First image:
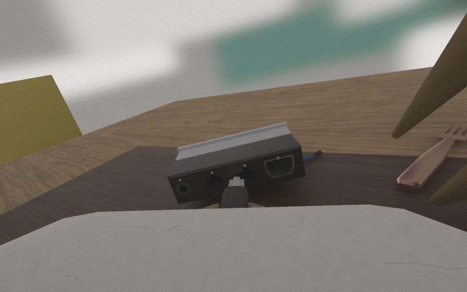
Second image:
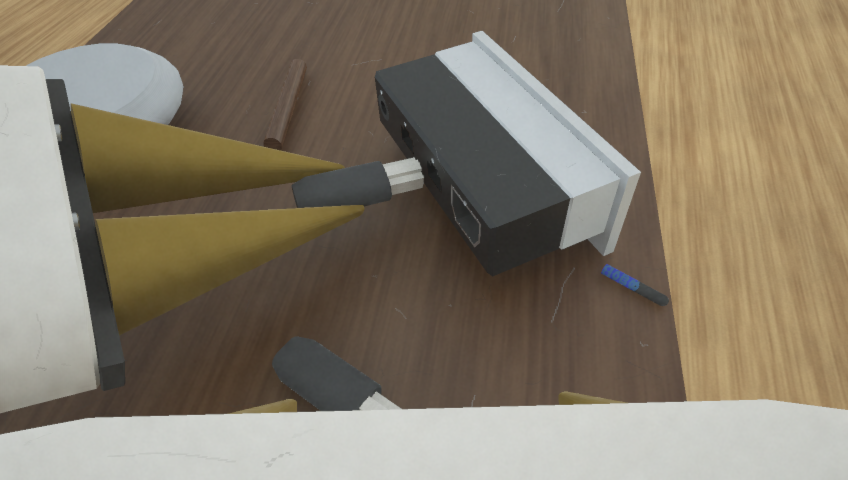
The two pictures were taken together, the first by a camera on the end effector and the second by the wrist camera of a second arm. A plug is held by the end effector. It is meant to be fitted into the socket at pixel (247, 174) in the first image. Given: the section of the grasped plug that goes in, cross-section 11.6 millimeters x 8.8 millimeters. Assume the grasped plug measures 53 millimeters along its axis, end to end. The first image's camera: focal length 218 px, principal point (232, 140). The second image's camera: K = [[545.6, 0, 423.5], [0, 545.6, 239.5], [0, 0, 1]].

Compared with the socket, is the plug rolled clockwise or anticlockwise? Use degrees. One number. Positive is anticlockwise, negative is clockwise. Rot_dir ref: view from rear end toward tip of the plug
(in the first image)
-10

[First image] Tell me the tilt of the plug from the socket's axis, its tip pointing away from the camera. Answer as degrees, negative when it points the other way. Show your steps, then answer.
If it were straight, the plug would be seen about 31° from end-on
It's seen about 28° from end-on
Its rear end leans 31 - 28 = 3° nearer to the camera, so its tip points further from the camera
So: 3

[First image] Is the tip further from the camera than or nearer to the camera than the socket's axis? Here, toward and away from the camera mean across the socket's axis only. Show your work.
The first image: tip at (237, 182), socket at (247, 174)
The second image: tip at (419, 172), socket at (434, 176)
Let g be the gap along the axis, d the offset away from the first image's camera, and s the offset to the right in the first image
s ≈ -8.6 mm
In the first image it looks 5.5 mm out along the axis: 0.49 g + 0.87 d + 0.04 s = 5.5
In the second image it looks 5.5 mm out along the axis: 0.95 g + 0.25 d - 0.18 s = 5.5
Solving: g = 2.8 mm, d = 5.1 mm
So: further

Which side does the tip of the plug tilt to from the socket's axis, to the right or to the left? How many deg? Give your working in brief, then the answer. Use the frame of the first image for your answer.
Tip at (237, 182)
30 mm back along its center line: (234, 204)
If it were straight, that would be at (238, 206)
The difference has a component of 3.9 px to the left
At about 1.49 px/mm, that's 3.9 / 1.49 = 2.6 mm
Its rear end leans asin(2.6 / 30) = 5° that way, so its tip points to the right
So: right, 5°

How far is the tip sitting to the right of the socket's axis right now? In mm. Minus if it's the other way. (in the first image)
-8.6

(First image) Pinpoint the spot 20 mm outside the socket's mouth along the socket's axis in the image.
(249, 188)

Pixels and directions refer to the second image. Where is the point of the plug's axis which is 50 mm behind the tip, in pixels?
(302, 199)

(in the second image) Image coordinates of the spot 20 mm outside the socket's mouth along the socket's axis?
(389, 192)

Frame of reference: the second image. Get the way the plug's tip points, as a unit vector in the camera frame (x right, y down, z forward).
[0.93, -0.25, 0.26]

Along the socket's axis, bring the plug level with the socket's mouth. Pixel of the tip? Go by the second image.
(424, 170)

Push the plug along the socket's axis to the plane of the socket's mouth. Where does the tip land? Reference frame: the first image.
(237, 181)

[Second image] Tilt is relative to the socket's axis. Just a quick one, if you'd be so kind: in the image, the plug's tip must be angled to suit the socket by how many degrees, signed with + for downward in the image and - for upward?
-6°

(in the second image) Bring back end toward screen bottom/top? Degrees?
Toward screen bottom, 6°
